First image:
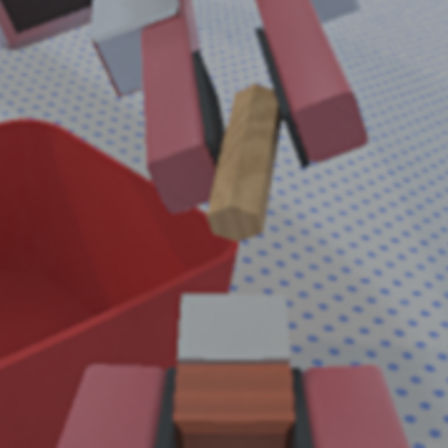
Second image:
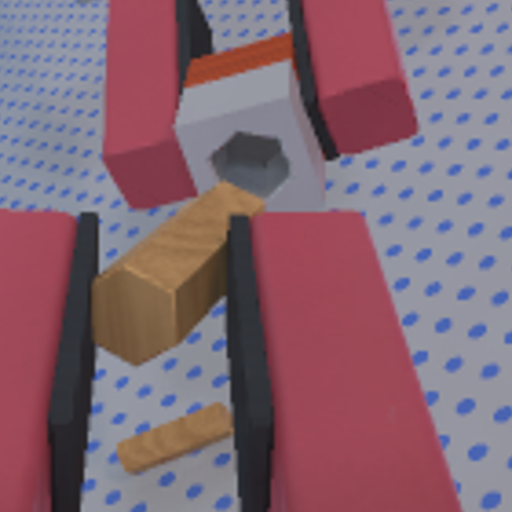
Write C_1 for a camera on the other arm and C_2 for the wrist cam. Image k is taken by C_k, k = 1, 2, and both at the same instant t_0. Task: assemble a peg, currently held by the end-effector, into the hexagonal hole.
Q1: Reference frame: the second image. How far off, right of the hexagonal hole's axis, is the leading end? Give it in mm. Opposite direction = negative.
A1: -1.7
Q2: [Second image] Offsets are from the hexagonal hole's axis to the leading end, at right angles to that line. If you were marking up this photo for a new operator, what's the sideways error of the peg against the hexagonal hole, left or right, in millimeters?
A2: Left, 1.7 mm
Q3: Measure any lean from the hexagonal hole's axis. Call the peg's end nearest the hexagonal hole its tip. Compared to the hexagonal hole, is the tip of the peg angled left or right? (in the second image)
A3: Right.
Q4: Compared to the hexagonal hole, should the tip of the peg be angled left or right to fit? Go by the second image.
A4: Left.
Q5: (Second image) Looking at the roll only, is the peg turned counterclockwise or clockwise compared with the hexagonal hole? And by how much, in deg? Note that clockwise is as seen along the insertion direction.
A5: clockwise, 10.3°
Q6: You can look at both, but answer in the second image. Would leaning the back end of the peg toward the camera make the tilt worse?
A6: Yes
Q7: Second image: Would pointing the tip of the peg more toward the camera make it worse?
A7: No
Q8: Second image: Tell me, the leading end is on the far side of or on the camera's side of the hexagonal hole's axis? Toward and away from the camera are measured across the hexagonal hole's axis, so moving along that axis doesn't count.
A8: camera's side
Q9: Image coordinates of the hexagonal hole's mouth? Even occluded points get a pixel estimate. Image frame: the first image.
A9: x=234, y=334
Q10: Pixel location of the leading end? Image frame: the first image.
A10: x=234, y=225
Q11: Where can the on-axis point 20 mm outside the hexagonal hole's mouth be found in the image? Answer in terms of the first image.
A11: x=234, y=247
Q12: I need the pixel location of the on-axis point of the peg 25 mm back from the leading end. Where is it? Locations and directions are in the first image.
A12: x=256, y=116
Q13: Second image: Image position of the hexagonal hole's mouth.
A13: x=250, y=168
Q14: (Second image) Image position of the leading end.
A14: x=228, y=223
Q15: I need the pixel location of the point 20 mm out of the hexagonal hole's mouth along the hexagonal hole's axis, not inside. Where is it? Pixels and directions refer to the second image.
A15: x=241, y=247
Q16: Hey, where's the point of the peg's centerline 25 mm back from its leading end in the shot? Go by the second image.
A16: x=145, y=301
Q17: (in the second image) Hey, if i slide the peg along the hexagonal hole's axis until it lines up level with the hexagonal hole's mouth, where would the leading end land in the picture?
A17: x=239, y=141
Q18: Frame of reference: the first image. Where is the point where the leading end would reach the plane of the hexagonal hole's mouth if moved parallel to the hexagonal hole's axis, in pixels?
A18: x=235, y=315
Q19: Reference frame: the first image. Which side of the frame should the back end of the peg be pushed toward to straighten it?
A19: Left
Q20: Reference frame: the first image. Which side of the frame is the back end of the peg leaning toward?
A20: Right
